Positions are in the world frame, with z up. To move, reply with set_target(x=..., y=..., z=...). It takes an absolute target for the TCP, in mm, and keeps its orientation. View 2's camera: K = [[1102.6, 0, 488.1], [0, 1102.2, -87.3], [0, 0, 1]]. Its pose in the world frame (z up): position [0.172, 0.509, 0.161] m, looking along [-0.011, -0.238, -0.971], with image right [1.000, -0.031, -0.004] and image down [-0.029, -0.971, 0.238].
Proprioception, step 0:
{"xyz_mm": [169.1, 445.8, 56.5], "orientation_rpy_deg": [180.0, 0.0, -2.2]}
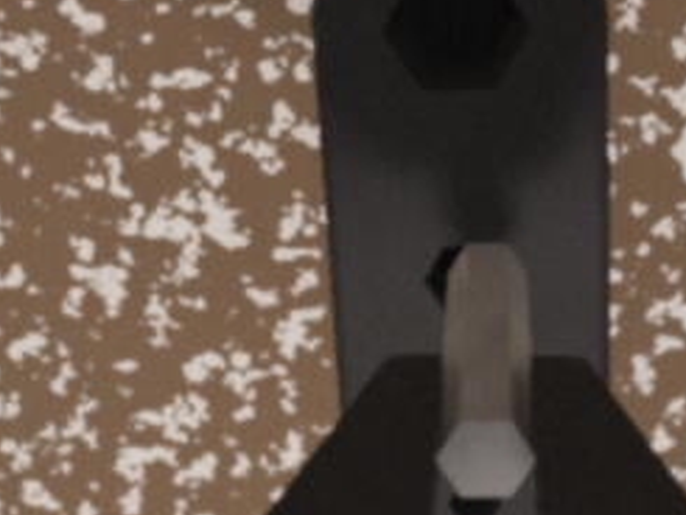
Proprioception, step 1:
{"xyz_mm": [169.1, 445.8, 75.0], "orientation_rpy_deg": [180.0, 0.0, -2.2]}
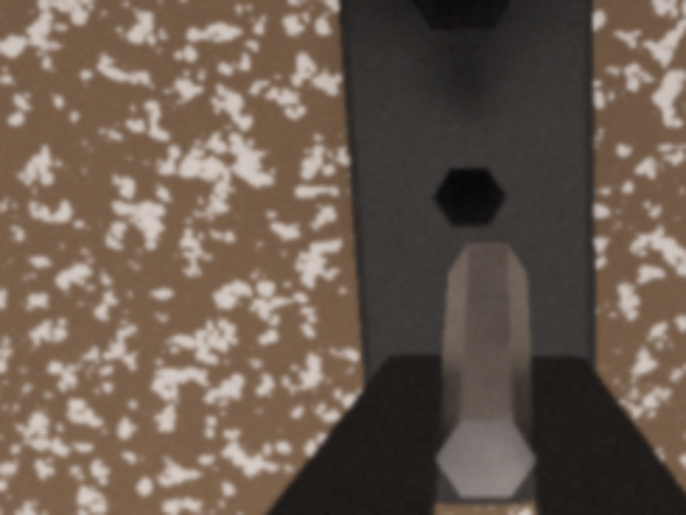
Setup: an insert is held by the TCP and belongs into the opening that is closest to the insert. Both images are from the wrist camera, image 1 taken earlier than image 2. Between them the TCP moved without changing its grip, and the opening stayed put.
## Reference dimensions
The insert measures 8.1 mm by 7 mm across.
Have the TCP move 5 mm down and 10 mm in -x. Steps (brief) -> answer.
Now at [169.1, 445.8, 75.0]
Move by [-10.0, 0.0, -5.0]
x: 169.1 - 10.0 = 159.1
y: 445.8 + 0.0 = 445.8
z: 75.0 - 5.0 = 70.0
Answer: set_target(x=159.1, y=445.8, z=70.0)
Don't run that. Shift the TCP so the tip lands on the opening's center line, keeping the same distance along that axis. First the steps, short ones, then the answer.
Now at [169.1, 445.8, 75.0]
Move by [-2.6, -4.5, 0.0]
x: 169.1 - 2.6 = 166.5
y: 445.8 - 4.5 = 441.3
z: 75.0 + 0.0 = 75.0
Answer: set_target(x=166.5, y=441.3, z=75.0)
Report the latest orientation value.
[180.0, 0.0, -2.2]
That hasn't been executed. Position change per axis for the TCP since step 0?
[0.0, 0.0, 18.5]
